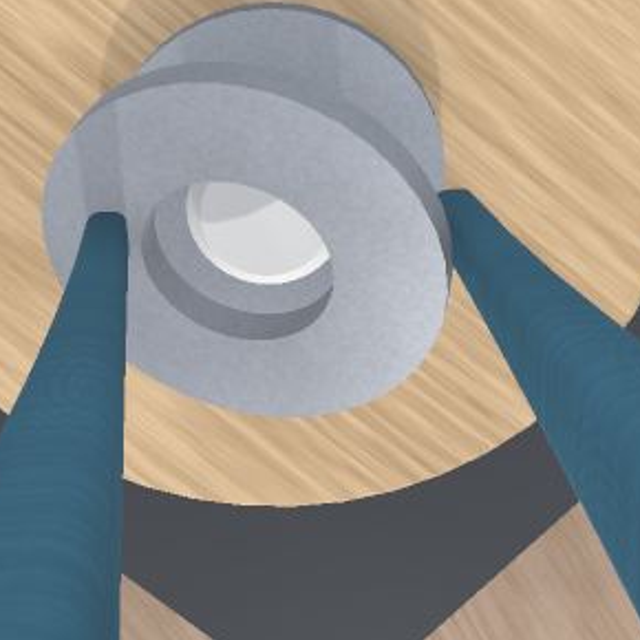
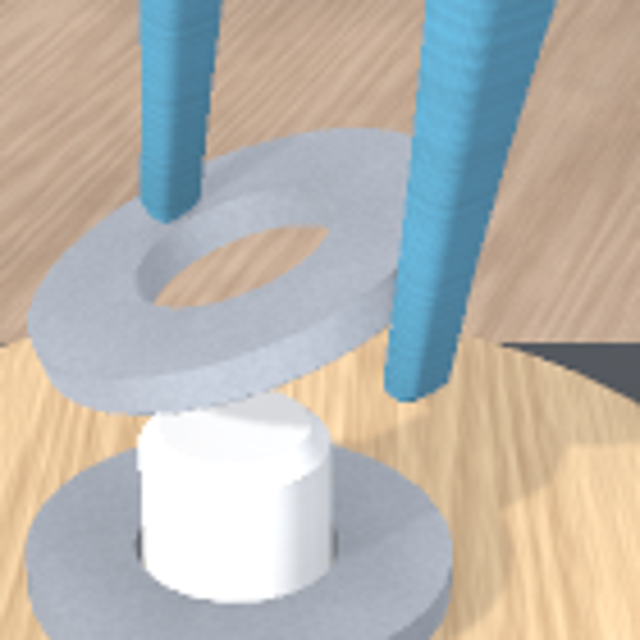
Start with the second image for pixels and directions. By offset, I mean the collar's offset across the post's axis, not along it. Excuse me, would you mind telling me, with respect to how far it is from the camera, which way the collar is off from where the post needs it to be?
Too far from the camera

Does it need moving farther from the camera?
No.

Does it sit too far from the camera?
Yes.

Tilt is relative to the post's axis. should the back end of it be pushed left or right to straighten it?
right

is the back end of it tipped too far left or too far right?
left

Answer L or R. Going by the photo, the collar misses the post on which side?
R

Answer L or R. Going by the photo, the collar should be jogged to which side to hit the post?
L

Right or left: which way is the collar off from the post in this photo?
It's off to the right.
